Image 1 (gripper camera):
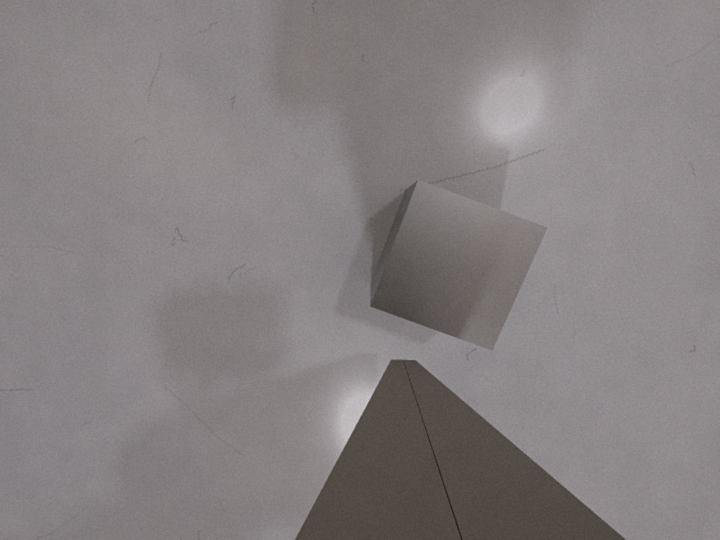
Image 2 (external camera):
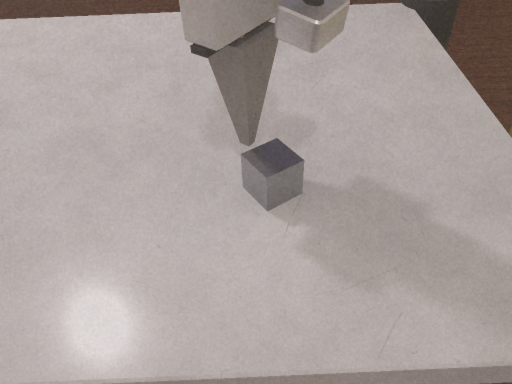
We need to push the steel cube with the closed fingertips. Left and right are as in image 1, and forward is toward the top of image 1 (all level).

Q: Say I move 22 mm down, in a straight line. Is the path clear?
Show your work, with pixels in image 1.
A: Path of the gripper's tip: (402, 373) to (397, 348)
Height above the table: 28 mm to 6 mm
Nothing is in the way.
Answer: Yes.

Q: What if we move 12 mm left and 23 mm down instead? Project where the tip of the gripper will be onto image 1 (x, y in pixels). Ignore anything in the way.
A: (366, 346)

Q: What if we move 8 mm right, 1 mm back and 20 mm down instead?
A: (419, 352)

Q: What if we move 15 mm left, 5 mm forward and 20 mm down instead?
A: (359, 338)

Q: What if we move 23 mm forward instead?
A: (403, 304)
